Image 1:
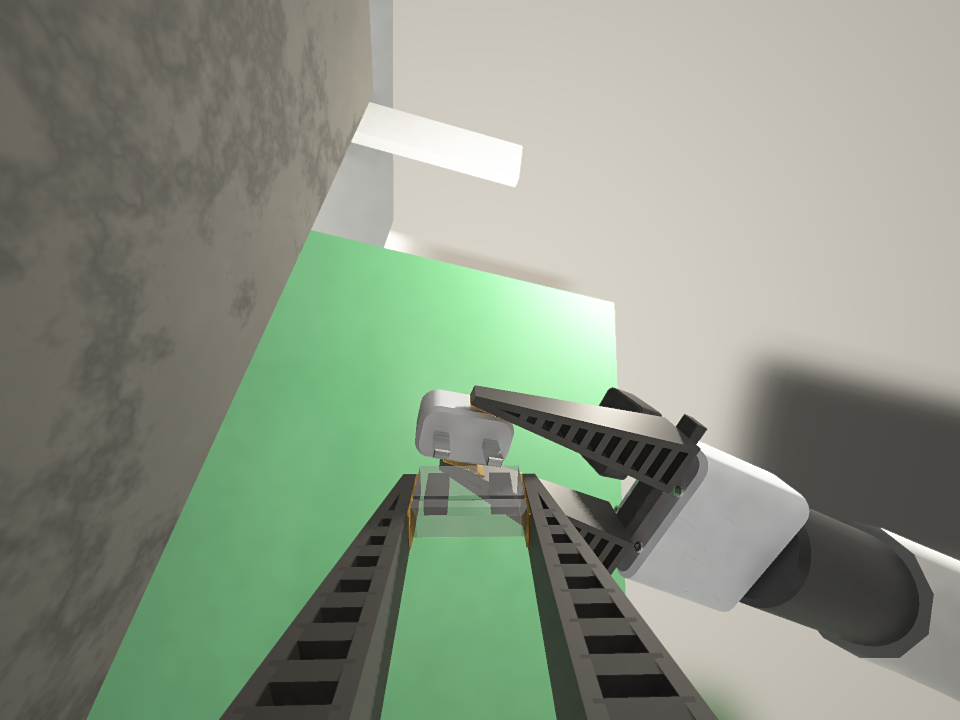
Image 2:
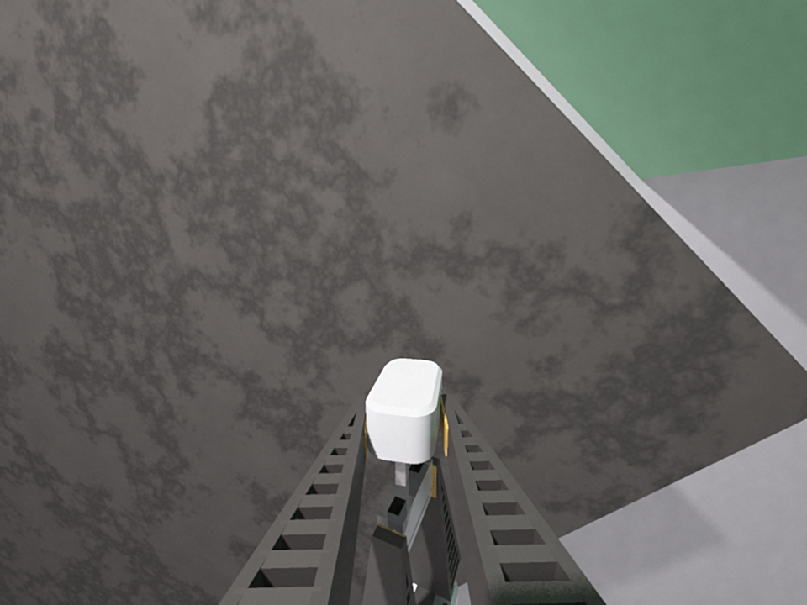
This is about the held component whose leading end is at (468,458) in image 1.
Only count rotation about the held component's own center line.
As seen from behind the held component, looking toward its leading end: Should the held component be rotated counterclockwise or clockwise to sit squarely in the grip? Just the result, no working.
Counterclockwise

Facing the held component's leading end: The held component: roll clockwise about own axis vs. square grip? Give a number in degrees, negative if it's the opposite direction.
-11

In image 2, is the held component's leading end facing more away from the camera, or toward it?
Away
